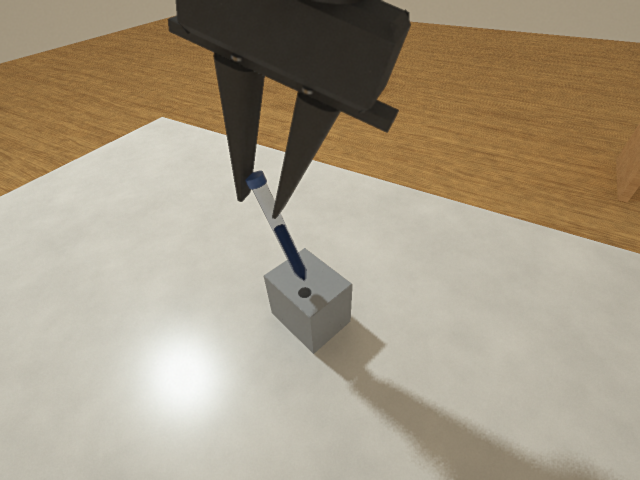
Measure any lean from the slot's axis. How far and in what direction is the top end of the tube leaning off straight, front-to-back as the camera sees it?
10° away from the camera
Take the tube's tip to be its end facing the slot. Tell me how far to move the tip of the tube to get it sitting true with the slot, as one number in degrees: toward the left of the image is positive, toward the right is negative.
16°
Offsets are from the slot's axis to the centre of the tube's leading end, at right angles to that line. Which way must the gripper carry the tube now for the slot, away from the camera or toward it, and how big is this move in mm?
Toward the camera, 1.5 mm.
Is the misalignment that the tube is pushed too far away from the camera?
Yes
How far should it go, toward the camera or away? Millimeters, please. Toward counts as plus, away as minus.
+1.5 mm
